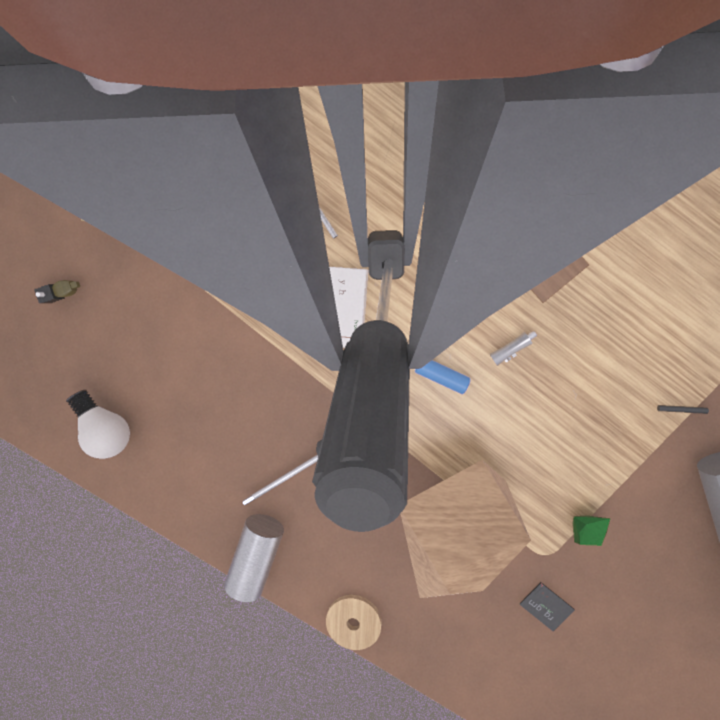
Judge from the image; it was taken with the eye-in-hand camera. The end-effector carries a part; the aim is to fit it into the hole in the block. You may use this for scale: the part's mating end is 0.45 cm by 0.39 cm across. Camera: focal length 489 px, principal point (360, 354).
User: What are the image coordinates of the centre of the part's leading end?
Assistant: (389, 262)

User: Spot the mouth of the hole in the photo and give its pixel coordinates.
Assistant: (386, 265)

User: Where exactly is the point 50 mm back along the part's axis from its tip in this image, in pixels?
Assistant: (383, 309)

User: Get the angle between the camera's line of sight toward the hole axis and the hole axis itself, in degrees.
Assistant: 22°

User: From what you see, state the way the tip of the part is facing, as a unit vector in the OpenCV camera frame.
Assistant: [0.10, -0.52, 0.85]

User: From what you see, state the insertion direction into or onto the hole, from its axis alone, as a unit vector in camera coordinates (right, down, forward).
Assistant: [0.01, -0.53, 0.85]

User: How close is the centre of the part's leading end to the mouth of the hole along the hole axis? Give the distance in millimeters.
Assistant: 0 mm

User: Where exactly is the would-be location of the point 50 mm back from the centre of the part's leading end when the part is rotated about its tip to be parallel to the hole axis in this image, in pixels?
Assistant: (394, 310)

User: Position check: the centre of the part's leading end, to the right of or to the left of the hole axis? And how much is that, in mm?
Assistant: Right, 1 mm

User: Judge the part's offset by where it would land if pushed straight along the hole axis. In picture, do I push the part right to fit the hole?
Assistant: No

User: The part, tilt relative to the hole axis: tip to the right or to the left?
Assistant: Right

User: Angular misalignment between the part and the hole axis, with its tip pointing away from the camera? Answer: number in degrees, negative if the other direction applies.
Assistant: +1

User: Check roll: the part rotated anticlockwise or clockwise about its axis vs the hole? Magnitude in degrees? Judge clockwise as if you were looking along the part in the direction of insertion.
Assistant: 0°

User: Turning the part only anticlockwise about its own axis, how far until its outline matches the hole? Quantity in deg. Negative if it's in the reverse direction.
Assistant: 0

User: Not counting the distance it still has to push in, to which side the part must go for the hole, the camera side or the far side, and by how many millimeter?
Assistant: To the far side, 1 mm.

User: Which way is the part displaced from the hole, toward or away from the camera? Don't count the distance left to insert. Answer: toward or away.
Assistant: toward
